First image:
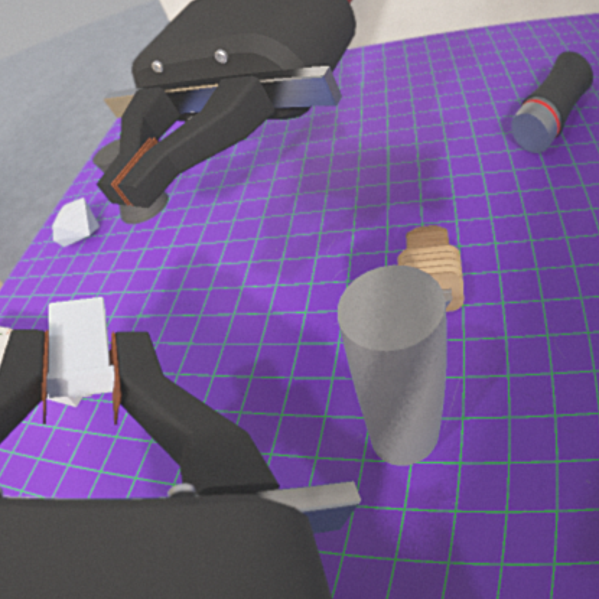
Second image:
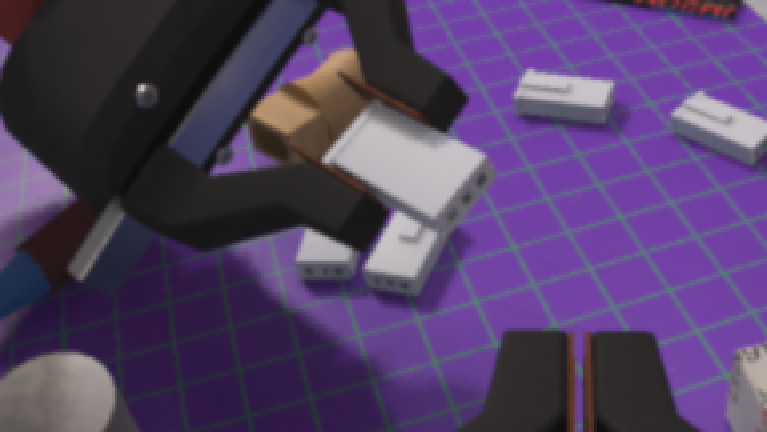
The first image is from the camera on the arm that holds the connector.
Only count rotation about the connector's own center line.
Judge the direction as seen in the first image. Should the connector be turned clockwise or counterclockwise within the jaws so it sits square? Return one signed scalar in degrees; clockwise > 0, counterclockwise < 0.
9.6
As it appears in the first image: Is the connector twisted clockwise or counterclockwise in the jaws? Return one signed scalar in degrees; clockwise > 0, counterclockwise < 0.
-9.6
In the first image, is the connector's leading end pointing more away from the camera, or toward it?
Away
